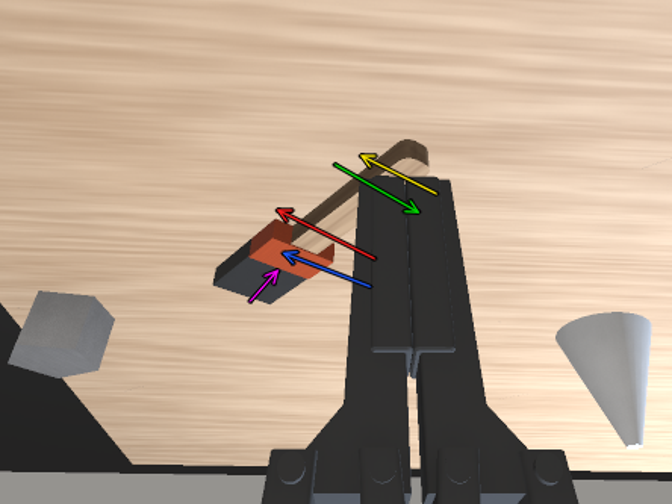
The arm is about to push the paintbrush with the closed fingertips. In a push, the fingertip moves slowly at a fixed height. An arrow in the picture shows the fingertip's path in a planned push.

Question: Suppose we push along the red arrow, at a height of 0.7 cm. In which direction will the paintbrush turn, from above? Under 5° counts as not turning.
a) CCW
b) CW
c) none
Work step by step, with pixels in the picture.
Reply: The push goes from [374, 258] to [278, 210].
In the picture, it goes mostly left.
The center of mass is at [304, 240].
The push's line passes above the center of mass.
Pushing left, above the center of mass, turns it counterclockwise.
Answer: a
